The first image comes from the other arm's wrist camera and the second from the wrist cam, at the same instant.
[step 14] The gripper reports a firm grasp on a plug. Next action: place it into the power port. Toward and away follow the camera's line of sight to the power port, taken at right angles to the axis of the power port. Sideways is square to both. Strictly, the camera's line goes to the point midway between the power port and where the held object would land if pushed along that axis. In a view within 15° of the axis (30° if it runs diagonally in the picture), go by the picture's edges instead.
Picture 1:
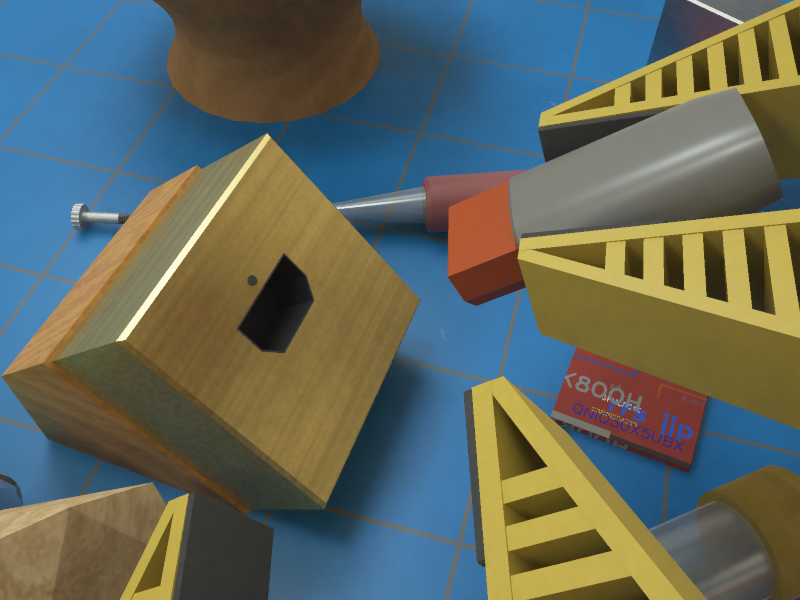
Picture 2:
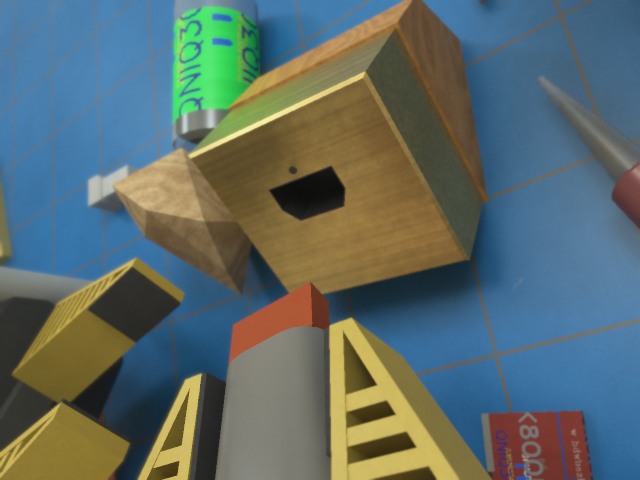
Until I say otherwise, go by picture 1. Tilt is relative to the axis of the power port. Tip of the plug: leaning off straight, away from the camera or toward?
Toward

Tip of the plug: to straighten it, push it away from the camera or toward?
Away

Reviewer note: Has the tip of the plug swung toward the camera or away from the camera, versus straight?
The tip has swung 21° toward the camera.

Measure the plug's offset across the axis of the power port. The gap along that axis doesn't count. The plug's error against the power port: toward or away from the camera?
Away

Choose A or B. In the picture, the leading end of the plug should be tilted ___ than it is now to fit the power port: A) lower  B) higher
B

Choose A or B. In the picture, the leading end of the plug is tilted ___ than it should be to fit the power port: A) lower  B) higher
A
